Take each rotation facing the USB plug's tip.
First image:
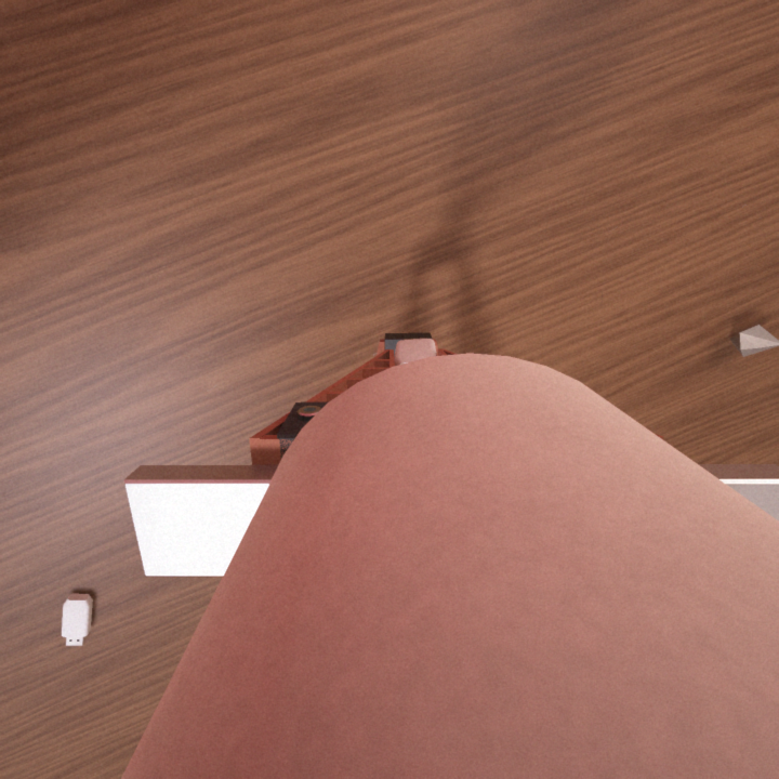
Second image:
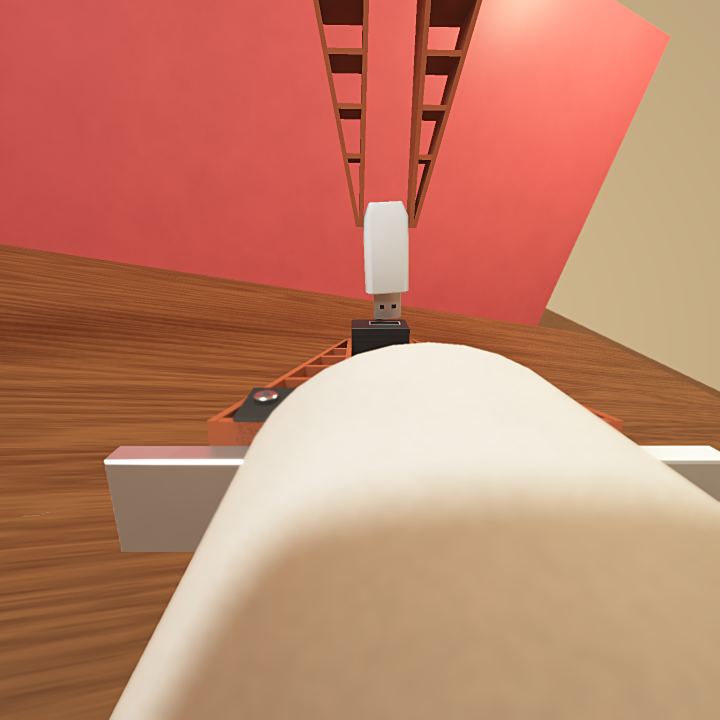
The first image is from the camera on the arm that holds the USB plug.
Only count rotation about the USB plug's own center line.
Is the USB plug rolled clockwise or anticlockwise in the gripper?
Clockwise
